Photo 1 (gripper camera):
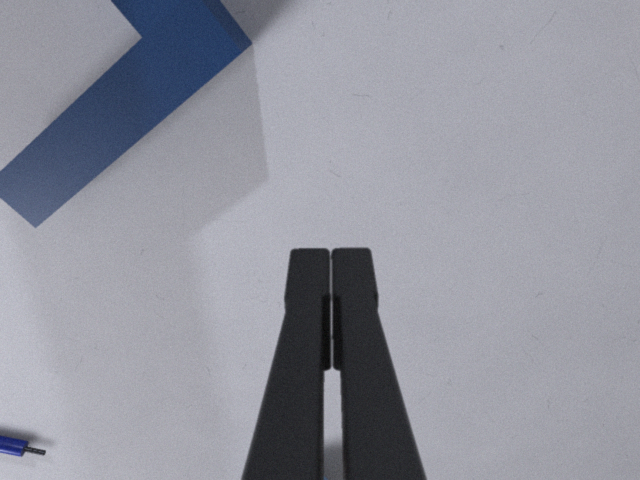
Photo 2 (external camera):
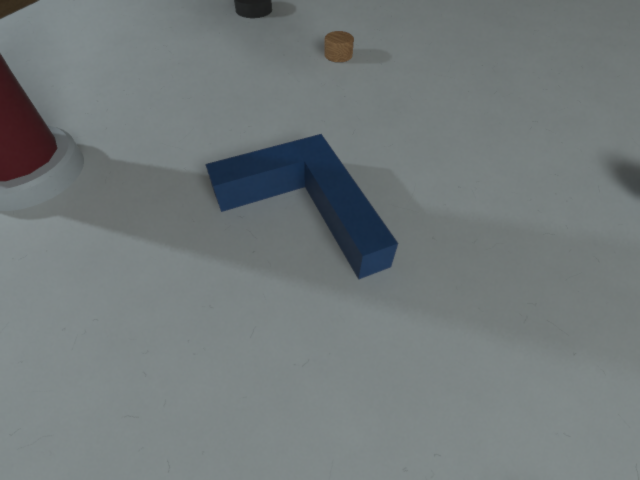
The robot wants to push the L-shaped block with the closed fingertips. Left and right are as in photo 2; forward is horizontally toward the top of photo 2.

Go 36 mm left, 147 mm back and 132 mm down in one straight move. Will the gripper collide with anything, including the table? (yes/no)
yes
